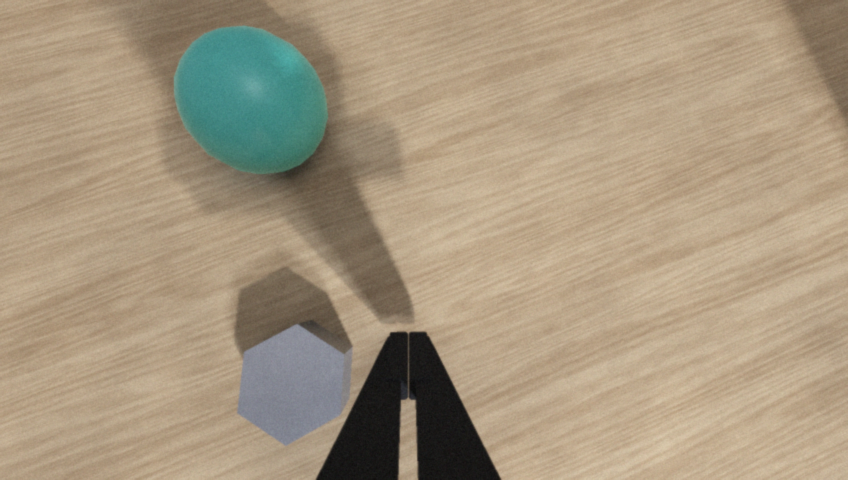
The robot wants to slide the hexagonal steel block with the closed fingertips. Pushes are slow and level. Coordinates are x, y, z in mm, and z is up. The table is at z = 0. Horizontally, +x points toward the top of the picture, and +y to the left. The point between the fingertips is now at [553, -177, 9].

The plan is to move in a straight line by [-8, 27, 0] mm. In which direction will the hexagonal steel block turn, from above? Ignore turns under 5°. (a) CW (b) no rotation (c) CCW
b
